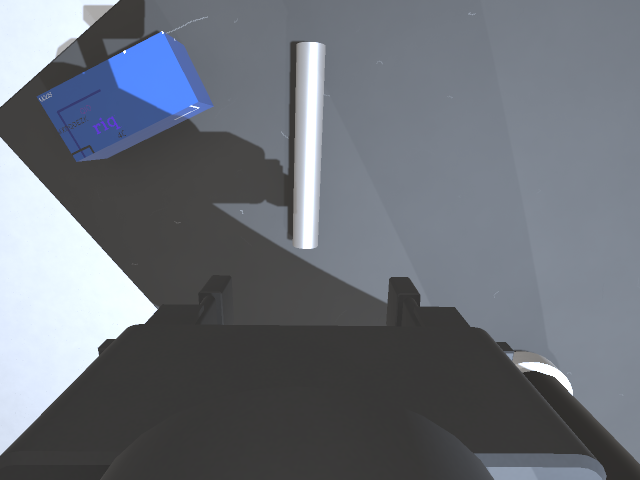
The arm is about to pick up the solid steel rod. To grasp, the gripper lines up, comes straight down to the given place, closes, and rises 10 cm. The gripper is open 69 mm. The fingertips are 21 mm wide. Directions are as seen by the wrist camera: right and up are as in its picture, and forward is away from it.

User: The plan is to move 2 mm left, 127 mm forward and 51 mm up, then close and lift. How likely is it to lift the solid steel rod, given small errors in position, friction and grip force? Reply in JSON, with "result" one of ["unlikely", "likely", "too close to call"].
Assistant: {"result": "unlikely"}

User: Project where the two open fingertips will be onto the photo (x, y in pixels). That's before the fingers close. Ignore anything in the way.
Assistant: (267, 209) and (355, 210)

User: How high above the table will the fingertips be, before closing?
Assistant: 15 mm

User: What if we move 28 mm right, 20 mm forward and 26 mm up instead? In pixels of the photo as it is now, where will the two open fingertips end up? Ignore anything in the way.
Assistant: (299, 240) and (436, 242)

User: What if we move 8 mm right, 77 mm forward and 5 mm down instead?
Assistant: (273, 288) and (378, 289)

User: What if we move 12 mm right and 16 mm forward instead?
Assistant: (265, 294) and (406, 296)

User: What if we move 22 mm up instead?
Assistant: (233, 250) and (387, 252)

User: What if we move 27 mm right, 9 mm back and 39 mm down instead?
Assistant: (292, 396) and (454, 397)

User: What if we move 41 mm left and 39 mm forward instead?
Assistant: (174, 288) and (299, 289)

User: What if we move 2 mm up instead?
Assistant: (233, 295) and (387, 297)

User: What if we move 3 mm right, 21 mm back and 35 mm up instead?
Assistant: (228, 219) and (405, 221)
